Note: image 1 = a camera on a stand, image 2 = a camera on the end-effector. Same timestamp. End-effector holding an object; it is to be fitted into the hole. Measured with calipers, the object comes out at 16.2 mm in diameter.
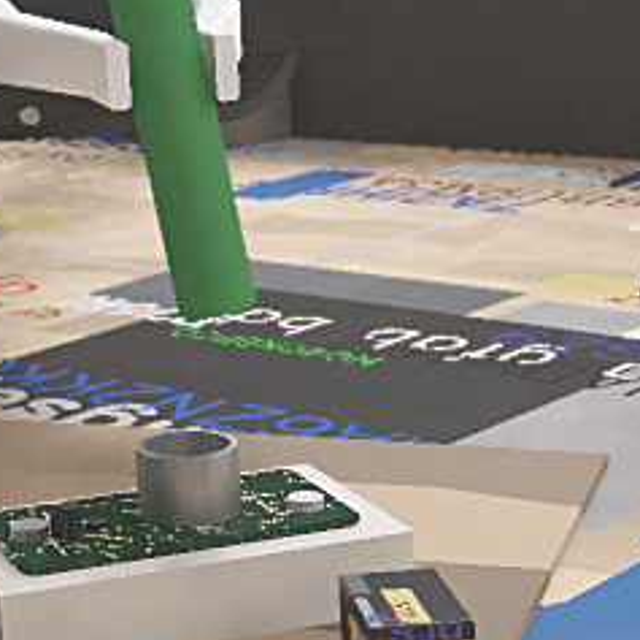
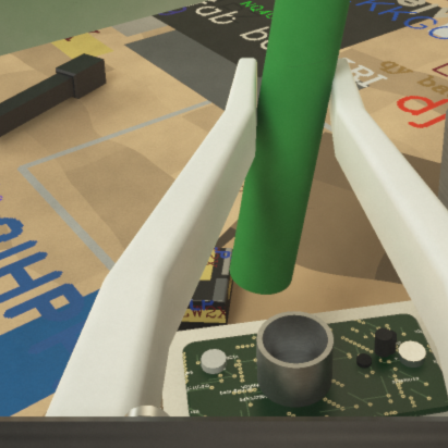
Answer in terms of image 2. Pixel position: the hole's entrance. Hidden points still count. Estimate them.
[295, 338]
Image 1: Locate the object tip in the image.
[218, 307]
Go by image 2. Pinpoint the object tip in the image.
[260, 272]
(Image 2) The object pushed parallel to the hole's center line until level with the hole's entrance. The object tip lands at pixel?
[261, 352]
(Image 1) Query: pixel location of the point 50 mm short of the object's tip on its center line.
[166, 70]
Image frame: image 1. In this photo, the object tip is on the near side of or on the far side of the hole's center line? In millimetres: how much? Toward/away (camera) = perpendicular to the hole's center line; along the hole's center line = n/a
Far side, 6.5 mm
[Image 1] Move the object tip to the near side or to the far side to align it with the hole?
Near side
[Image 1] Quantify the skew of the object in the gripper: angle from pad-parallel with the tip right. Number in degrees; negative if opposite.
9
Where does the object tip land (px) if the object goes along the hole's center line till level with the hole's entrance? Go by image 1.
[225, 433]
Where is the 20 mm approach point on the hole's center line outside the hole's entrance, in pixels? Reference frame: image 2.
[295, 280]
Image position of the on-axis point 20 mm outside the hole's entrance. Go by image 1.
[180, 348]
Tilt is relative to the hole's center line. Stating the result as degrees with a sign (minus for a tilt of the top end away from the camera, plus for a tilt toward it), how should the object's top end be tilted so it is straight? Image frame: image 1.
-2°
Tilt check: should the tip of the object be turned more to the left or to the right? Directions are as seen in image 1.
left
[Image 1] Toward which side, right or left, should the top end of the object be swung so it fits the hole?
right
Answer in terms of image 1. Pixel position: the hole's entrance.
[186, 443]
